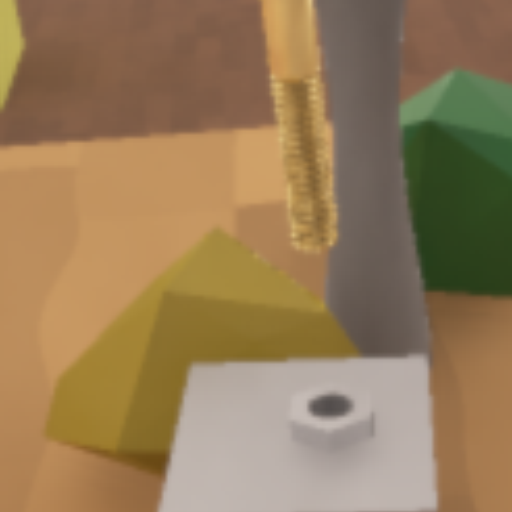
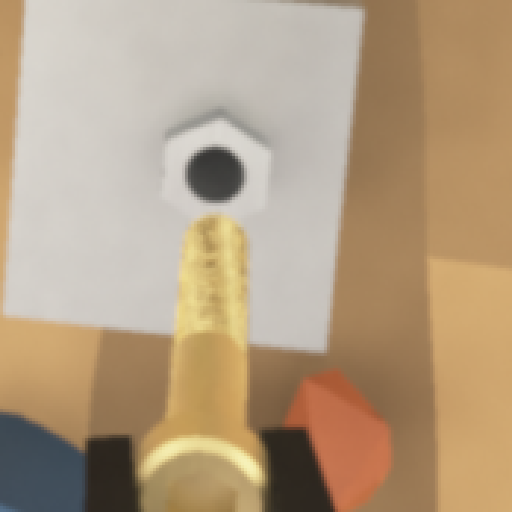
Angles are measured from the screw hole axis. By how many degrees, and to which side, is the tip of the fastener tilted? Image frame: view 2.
2° to the right
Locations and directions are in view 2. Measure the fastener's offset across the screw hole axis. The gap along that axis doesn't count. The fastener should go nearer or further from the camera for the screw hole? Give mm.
Further, 4.0 mm.
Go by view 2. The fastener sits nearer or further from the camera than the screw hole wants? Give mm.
Nearer, 4.0 mm.
